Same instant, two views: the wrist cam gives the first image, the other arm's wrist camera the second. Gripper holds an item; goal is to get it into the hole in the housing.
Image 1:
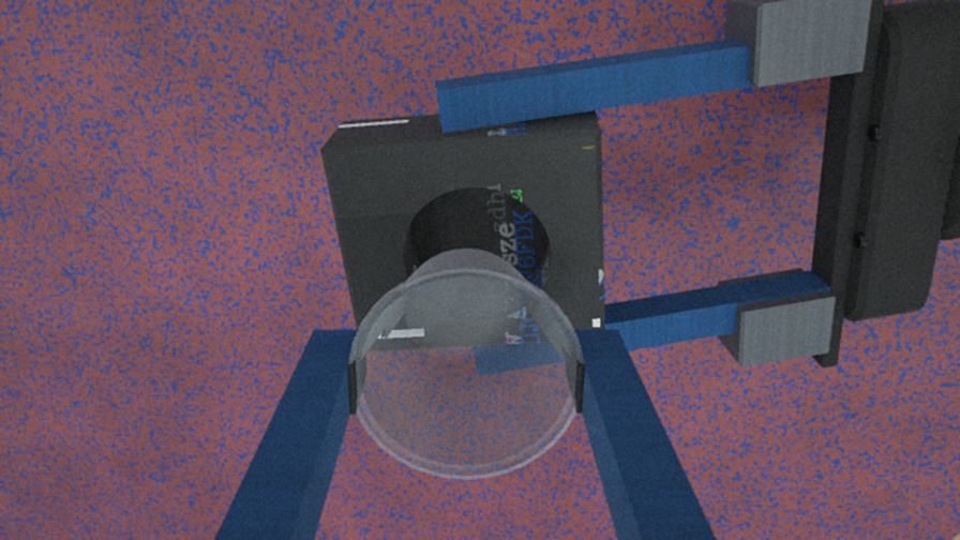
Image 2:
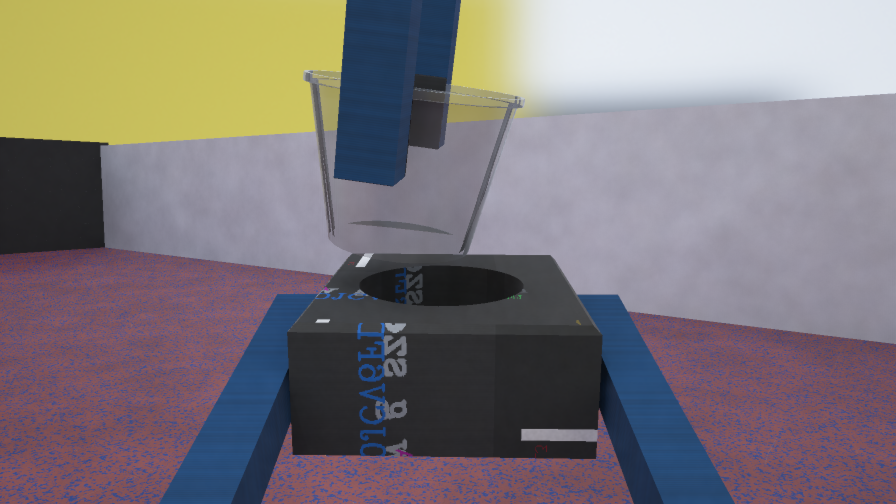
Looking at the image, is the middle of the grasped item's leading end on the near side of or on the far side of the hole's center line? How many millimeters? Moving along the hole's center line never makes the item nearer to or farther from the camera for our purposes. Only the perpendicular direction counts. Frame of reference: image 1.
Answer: far side, 11.7 mm
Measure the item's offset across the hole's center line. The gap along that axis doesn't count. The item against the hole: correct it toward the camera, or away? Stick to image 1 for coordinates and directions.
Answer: toward the camera
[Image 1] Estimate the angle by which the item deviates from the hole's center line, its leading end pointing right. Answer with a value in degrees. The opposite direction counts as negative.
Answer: -3
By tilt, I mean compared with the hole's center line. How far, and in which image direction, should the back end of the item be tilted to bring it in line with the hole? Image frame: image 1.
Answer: 3° to the left
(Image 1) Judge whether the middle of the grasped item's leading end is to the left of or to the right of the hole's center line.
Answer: left
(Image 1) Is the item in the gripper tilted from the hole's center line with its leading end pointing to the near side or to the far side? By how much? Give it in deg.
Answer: far side, 8°
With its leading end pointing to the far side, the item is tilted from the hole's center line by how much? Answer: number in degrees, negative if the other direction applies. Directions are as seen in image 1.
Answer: 8
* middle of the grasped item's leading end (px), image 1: x=466, y=310
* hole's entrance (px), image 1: x=476, y=257
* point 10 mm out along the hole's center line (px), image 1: x=474, y=273
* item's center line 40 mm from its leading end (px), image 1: x=466, y=378
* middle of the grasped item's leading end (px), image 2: x=399, y=241
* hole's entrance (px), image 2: x=441, y=283
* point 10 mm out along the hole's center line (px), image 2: x=441, y=245
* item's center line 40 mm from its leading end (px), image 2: x=415, y=86
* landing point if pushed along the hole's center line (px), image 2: x=399, y=279
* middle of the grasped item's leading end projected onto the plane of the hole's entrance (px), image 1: x=469, y=292
